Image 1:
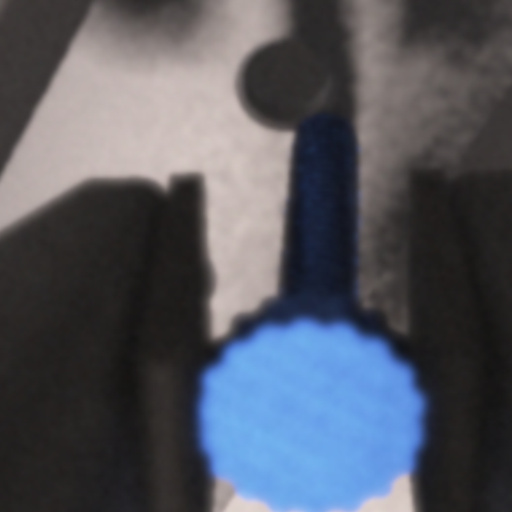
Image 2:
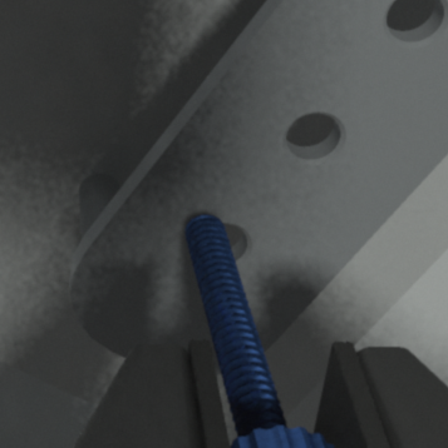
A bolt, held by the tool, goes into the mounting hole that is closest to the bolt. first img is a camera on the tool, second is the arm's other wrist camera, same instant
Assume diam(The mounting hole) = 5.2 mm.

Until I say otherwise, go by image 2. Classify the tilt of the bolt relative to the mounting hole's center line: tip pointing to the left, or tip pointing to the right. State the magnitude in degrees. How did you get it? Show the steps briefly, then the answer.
Tip at [204, 229]
20 mm back along its center line: [250, 391]
If it were straight, that would be at [241, 385]
The difference has a component of 7.4 px to the right
At about 12.72 px/mm, that's 7.4 / 12.72 = 0.6 mm
Its tail end leans asin(0.6 / 20) = 2° that way, so its tip points to the left
Final answer: Left, 2°
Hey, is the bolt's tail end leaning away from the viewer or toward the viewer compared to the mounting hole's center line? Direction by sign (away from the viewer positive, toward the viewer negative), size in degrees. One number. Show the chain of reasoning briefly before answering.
Tip at [204, 229]
20 mm back along its center line: [250, 391]
If it were straight, that would be at [241, 385]
The difference has a component of 7.6 px away from the viewer
At about 9.46 px/mm, that's 7.6 / 9.46 = 0.8 mm
Its tail end leans asin(0.8 / 20) = 2° that way, so its tip points toward the viewer
Final answer: 2
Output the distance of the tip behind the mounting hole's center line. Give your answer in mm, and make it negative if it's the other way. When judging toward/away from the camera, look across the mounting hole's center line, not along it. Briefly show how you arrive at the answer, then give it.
Image 2: tip at [204, 229], mounting hole at [222, 247]
Image 1: tip at [326, 141], mounting hole at [286, 84]
Let g be the gap along the axis, d the offset away from image 2's camera, and s the offset to the right in image 2
s ≈ -1.3 mm
In image 2 it looks -2.0 mm out along the axis: 0.63 g + 0.78 d + 0.01 s = -2.0
In image 1 it looks 3.3 mm out along the axis: 0.38 g - 0.88 d + 0.29 s = 3.3
Solving: g = 1.3 mm, d = -3.6 mm
Final answer: -3.6
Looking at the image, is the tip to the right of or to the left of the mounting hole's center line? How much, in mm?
Left, 1.3 mm
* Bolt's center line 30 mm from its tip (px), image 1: [310, 419]
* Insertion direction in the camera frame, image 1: [0.01, -0.45, 0.90]
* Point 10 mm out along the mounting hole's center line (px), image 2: [240, 317]
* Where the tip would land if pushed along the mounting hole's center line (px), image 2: [202, 221]
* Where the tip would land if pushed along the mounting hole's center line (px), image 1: [325, 133]
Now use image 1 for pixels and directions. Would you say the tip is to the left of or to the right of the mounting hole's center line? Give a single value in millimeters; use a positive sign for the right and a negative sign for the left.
2.3
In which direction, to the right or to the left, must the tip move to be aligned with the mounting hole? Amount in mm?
Left, 2.3 mm
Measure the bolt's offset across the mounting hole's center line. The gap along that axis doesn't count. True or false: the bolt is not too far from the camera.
False
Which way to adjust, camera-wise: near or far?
Near.
